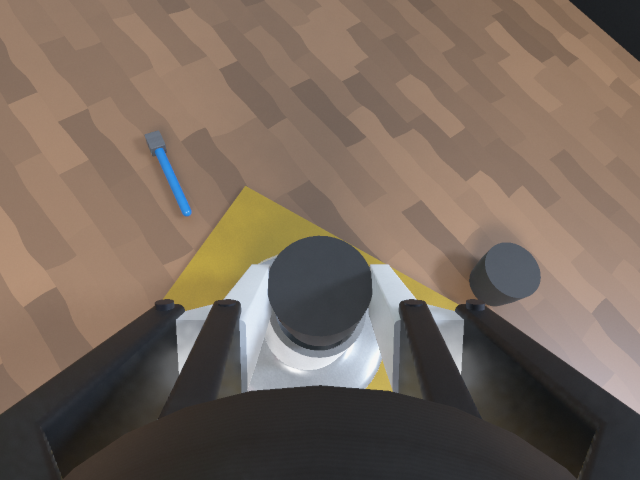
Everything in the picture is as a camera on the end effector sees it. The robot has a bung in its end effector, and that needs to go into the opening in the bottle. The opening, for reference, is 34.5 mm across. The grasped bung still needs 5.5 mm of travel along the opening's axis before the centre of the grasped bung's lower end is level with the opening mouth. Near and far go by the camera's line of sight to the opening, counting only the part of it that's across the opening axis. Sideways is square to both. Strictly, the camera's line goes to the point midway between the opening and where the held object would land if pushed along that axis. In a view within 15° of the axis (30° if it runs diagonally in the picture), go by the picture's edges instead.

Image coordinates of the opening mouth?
(317,307)

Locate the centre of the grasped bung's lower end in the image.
(320,307)

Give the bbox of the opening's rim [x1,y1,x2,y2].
[275, 267, 359, 350]

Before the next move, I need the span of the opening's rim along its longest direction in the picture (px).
86 px

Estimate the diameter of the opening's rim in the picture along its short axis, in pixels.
81 px

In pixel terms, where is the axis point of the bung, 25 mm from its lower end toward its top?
(320,286)

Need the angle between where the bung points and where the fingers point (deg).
35°

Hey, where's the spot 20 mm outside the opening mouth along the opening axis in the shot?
(326,292)

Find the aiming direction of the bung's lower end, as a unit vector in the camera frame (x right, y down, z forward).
[0.00, 0.42, 0.91]

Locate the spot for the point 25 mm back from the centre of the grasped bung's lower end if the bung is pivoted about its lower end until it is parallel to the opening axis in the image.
(332,287)

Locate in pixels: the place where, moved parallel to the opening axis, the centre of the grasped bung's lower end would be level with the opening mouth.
(317,311)

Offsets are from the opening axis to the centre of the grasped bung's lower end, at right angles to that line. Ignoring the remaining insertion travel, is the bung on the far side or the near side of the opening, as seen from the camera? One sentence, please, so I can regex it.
It is on the near side.

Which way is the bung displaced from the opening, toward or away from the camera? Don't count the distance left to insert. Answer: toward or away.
toward

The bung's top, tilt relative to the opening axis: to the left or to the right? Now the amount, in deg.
left, 9°
